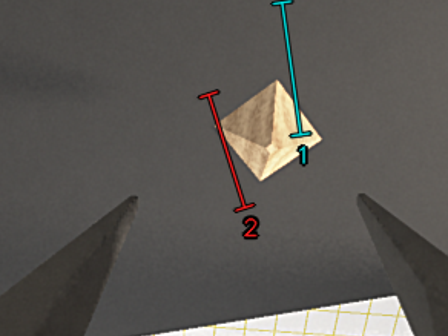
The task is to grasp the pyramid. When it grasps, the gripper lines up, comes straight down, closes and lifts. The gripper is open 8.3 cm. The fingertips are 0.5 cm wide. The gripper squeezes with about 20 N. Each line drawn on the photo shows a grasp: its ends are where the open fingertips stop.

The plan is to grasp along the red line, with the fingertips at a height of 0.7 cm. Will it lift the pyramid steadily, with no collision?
No
